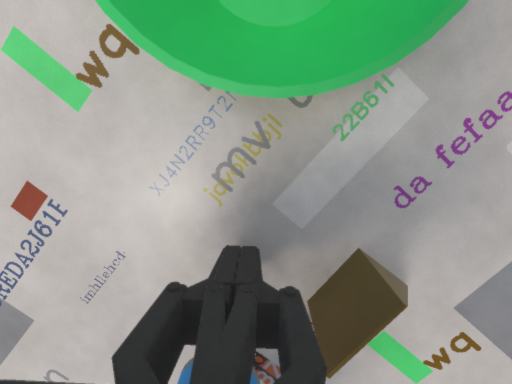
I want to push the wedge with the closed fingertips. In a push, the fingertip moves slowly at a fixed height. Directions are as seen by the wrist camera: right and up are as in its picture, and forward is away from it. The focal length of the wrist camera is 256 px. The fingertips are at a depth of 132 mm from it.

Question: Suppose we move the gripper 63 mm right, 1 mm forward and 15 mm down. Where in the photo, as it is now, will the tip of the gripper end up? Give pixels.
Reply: [361, 292]

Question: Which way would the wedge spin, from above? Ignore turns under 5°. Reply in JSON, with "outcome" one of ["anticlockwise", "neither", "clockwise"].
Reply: {"outcome": "clockwise"}

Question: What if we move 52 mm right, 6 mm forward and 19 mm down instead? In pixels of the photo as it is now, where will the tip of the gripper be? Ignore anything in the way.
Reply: [338, 297]

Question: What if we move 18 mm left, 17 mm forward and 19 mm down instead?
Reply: [212, 289]

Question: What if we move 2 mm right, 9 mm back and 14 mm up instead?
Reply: [245, 240]

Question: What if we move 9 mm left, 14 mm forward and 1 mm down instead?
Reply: [227, 260]

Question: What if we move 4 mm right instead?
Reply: [247, 265]
